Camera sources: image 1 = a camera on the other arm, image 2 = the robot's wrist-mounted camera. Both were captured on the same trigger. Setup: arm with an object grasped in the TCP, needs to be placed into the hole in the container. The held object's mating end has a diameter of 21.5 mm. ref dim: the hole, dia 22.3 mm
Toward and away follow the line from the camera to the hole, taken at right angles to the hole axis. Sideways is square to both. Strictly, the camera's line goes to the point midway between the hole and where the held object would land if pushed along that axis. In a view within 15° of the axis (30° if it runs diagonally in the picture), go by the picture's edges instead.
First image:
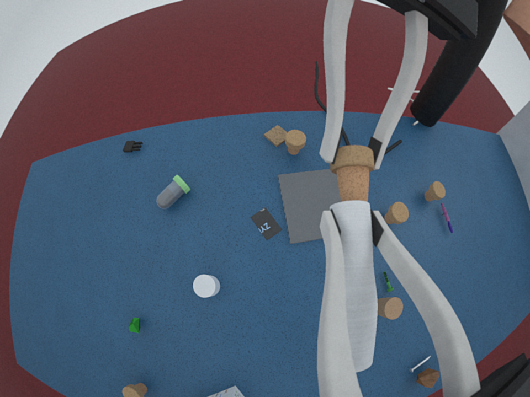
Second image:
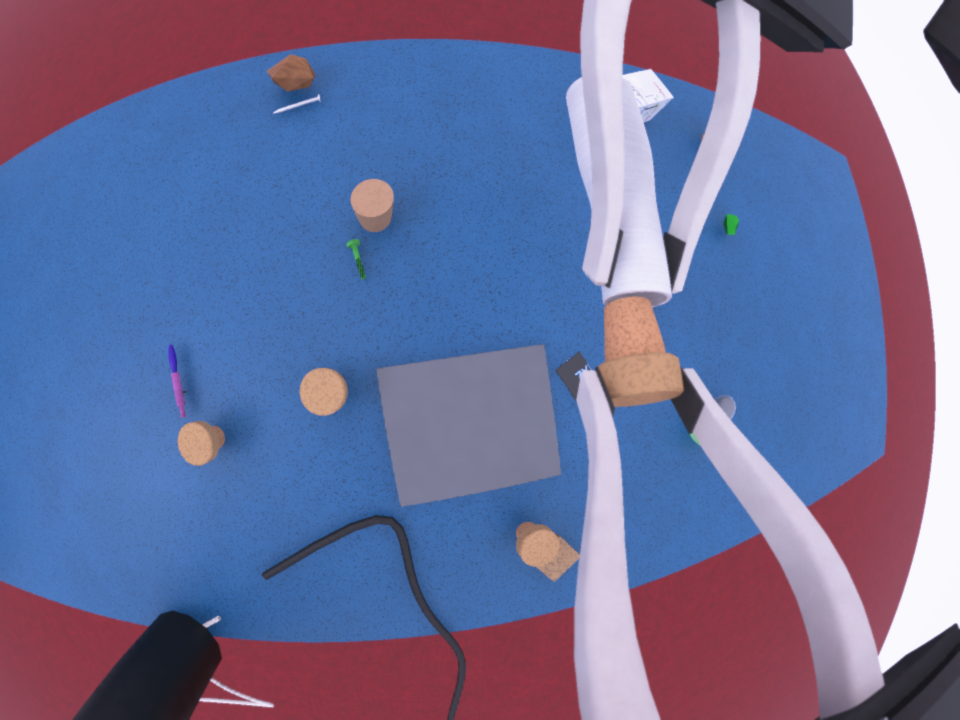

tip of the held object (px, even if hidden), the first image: (354, 202)
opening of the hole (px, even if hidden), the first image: (349, 205)
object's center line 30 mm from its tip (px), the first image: (351, 158)
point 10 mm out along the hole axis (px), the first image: (348, 190)
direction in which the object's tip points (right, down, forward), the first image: [-0.01, 0.99, -0.12]
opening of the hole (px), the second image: (637, 300)
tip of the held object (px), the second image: (627, 306)
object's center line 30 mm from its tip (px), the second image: (639, 388)
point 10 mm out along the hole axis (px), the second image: (640, 327)
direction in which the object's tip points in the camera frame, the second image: [-0.04, -0.96, 0.26]
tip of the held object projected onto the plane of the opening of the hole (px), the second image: (626, 300)
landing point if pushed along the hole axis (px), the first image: (354, 206)
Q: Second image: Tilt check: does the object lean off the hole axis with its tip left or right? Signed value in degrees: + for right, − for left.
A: -4.5
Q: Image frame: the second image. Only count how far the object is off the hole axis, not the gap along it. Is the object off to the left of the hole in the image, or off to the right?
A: It's off to the left.
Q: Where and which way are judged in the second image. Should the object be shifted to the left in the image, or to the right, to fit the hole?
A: It should be shifted to the right.
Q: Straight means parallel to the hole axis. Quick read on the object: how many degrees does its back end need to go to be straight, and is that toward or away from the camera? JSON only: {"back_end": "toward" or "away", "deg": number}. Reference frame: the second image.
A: {"back_end": "away", "deg": 6.5}
